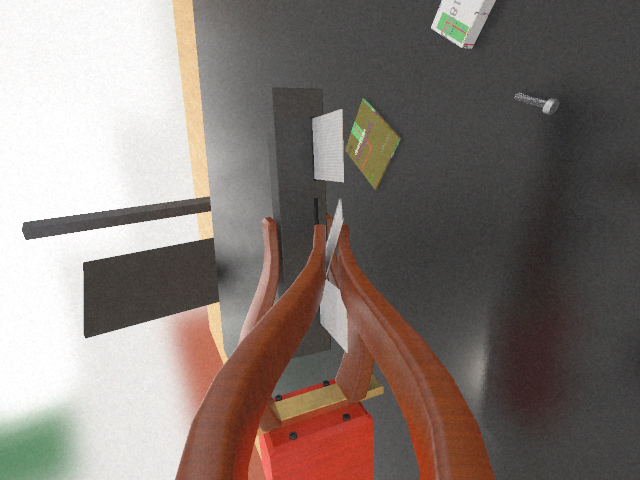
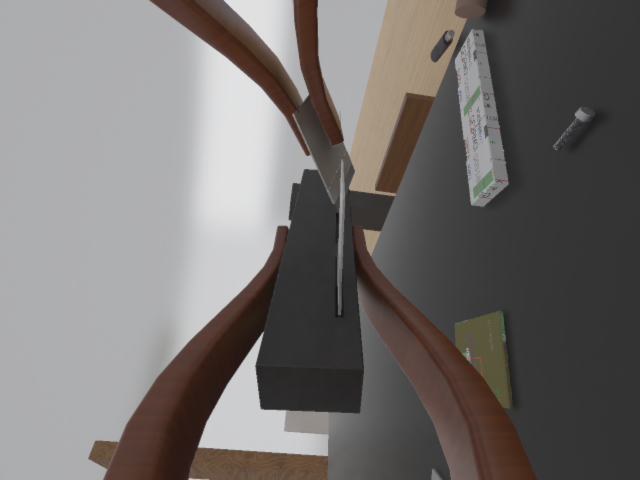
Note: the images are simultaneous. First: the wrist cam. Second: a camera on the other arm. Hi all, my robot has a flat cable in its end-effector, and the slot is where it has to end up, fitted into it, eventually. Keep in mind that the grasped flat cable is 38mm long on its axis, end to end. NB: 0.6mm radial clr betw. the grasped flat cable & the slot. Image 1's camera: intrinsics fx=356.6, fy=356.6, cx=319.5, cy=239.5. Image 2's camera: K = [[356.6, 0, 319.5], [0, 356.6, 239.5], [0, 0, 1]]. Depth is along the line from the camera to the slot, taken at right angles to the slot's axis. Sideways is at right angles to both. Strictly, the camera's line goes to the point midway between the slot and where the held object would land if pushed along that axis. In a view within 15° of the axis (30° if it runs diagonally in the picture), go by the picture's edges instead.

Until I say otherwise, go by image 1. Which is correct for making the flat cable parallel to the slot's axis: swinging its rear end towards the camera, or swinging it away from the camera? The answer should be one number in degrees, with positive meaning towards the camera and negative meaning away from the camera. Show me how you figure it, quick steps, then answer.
Leading end at (332, 225)
30 mm back along its center line: (332, 247)
If it were straight, that would be at (360, 237)
The difference has a component of 18.7 px towards the camera
At about 2.18 px/mm, that's 18.7 / 2.18 = 8.6 mm
Its rear end leans asin(8.6 / 30) = 17° that way, so its leading end points away from the camera
Final answer: -17
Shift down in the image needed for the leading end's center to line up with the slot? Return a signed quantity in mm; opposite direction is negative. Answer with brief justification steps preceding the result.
Leading end at (332, 225), slot at (317, 227)
Gap along the axis ≈ 13.0 mm
Pushed straight in, it lands at (322, 221)
Its miss has a component of 7.5 px up in the image
Scale that way ≈ 1.94 px/mm
Offset = 7.5 / 1.94 = 3.9 mm
Final answer: 3.9
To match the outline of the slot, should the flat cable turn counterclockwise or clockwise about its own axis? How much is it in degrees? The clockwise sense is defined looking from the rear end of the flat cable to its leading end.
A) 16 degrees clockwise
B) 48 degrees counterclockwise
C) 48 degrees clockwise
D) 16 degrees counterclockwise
D
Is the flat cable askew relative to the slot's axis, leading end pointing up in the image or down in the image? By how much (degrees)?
Up, 16 degrees
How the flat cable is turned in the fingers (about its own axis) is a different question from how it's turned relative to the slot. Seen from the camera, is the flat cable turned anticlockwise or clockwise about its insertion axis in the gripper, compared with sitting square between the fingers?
Clockwise
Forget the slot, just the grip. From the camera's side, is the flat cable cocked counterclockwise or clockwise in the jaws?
clockwise
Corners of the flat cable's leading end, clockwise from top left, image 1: (339, 197), (340, 198), (325, 251), (323, 251)
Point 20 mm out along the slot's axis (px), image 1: (332, 234)
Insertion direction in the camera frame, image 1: [-0.36, -0.20, 0.91]
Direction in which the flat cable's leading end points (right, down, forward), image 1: [0.03, -0.34, 0.94]
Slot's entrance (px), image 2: (338, 224)
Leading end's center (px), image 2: (346, 190)
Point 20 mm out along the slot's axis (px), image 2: (340, 175)
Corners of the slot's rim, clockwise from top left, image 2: (336, 208), (340, 208), (341, 242), (335, 242)
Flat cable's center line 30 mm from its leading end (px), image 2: (316, 118)
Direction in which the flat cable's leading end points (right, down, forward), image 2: [0.39, 0.75, 0.54]
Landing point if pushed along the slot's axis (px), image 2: (345, 220)
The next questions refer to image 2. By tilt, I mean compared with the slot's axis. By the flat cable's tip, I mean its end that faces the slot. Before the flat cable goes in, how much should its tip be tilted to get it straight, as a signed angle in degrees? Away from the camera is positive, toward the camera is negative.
-8°
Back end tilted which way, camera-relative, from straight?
Toward the camera.
